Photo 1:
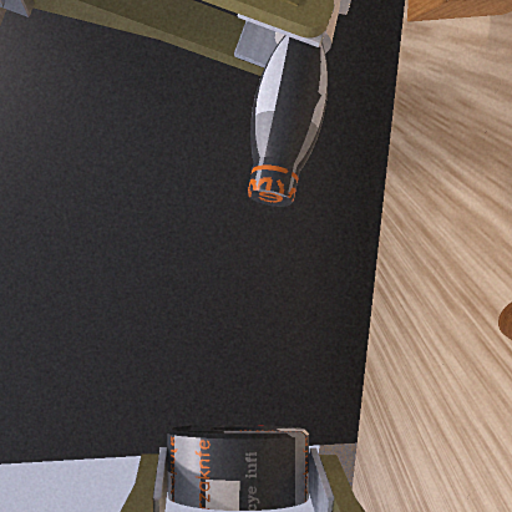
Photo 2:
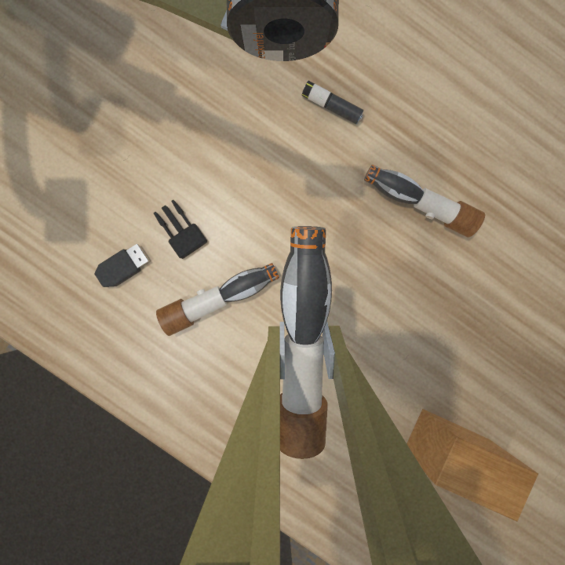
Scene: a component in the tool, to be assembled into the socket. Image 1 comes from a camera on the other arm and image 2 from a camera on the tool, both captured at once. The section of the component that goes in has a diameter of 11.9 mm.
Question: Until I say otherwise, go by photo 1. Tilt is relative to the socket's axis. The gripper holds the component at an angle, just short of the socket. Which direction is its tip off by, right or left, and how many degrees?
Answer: Left, 11 degrees

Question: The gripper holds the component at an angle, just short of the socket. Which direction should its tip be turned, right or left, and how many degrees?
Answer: Right, 11 degrees

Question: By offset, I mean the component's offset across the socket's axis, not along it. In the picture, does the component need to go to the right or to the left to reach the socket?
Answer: It needs to go to the left.

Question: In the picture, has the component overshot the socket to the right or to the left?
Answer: It has overshot to the right.

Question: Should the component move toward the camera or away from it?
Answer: toward

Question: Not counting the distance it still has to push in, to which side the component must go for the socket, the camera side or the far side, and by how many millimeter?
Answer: To the camera side, 9.2 mm.
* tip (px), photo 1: (270, 198)
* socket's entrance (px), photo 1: (235, 428)
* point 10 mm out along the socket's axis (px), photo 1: (236, 386)
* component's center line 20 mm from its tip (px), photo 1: (286, 120)
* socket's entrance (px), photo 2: (284, 31)
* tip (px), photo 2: (308, 227)
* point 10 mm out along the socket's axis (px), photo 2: (283, 66)
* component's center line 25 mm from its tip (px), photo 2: (305, 299)
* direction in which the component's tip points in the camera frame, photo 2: [0.02, -0.97, -0.26]
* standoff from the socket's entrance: 57.7 mm
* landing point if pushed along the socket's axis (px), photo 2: (309, 49)
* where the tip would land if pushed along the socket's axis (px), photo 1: (269, 426)
